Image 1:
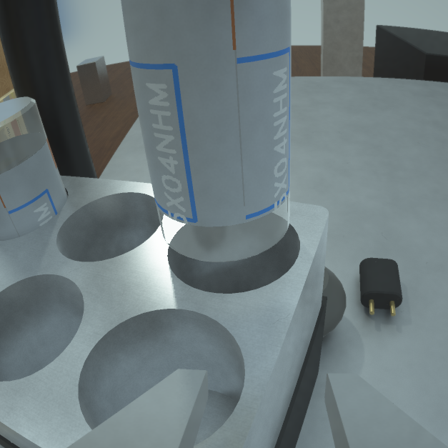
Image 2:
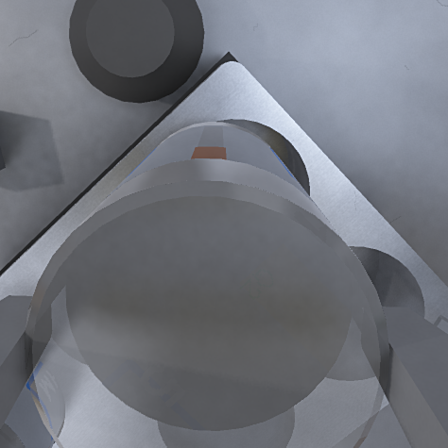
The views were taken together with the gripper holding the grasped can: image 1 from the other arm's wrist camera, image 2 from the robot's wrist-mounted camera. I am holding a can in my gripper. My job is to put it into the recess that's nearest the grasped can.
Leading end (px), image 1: (225, 223)
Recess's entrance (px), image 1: (233, 244)
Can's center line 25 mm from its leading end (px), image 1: (220, 175)
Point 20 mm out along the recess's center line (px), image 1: (228, 208)
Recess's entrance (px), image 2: (234, 193)
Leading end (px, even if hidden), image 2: (213, 195)
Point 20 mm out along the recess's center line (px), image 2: (236, 206)
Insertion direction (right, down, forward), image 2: [0.04, -0.18, 0.98]
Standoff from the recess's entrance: 6.5 mm
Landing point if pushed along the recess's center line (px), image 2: (213, 191)
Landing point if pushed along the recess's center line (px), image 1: (226, 234)

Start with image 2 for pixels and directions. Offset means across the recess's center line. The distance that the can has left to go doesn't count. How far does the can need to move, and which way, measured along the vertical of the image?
0.7 mm toward the bottom

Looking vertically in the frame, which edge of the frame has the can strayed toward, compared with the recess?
The top edge

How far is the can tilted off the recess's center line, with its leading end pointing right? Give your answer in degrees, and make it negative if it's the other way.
+1

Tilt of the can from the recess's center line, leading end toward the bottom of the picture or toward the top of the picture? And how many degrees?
2° down

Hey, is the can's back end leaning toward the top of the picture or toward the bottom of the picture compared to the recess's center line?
Up

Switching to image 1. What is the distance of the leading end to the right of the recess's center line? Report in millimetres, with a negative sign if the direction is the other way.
-2.2
